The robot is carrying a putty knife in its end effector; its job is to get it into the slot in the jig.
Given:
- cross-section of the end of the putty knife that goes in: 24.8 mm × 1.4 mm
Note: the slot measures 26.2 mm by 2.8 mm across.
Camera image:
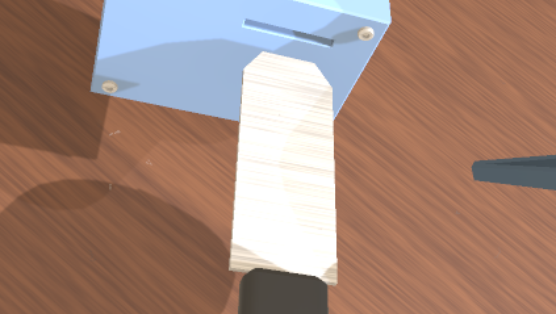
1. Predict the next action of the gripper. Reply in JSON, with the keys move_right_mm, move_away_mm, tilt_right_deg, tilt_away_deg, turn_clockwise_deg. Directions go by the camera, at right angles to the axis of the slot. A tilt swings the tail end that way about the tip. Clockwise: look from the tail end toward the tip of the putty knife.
{"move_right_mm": 0.1, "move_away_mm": -0.4, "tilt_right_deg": 0, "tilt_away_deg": 0, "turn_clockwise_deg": 0}
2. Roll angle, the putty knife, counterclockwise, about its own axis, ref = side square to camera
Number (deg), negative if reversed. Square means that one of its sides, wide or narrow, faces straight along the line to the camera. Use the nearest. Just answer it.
-16
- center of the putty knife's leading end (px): [288, 58]
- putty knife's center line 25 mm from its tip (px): [287, 129]
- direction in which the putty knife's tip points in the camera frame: [-0.01, -0.81, 0.59]
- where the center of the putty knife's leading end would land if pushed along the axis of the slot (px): [288, 34]
